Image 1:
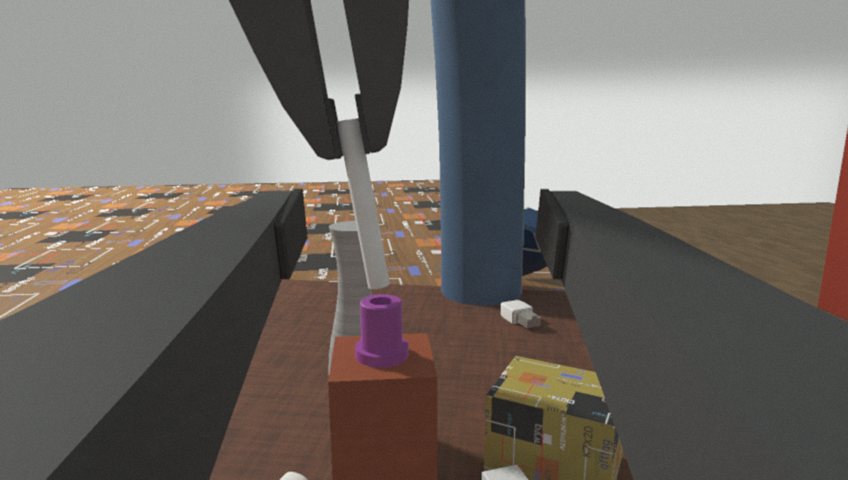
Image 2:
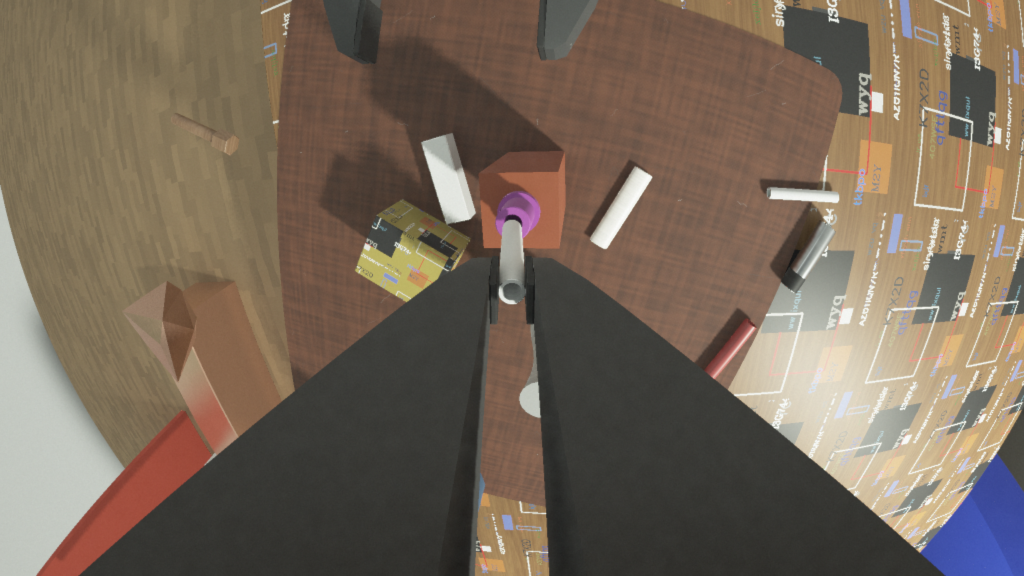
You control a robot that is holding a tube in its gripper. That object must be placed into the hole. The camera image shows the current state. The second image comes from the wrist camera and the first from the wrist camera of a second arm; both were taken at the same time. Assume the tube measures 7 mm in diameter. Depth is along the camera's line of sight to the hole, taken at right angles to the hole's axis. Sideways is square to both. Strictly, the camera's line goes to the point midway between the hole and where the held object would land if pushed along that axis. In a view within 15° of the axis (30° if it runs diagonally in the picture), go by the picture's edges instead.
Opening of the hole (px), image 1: [381, 301]
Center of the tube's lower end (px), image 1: [379, 285]
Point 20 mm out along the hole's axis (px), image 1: [379, 241]
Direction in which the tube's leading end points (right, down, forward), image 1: [0.16, 0.96, 0.23]
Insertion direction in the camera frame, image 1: [0.00, 0.97, 0.22]
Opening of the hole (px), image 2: [512, 223]
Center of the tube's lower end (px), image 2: [512, 228]
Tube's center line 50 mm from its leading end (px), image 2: [512, 286]
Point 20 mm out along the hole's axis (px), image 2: [503, 240]
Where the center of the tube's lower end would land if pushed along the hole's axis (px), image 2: [514, 224]
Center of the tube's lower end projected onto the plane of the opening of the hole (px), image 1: [379, 300]

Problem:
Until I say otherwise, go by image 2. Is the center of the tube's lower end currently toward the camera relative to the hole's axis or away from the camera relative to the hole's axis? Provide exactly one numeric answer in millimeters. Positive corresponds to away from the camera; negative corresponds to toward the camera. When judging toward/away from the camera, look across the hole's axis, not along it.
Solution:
0.1

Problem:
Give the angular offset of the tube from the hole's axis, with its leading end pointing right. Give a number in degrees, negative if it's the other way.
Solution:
-8

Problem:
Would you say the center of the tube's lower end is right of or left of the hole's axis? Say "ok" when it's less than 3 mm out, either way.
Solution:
ok

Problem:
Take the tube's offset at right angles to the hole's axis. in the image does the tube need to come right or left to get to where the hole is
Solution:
left

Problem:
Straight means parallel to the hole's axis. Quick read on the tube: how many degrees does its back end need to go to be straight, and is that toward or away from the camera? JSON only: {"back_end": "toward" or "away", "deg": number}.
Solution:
{"back_end": "away", "deg": 4}

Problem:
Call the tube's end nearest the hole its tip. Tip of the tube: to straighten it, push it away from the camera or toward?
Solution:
Toward
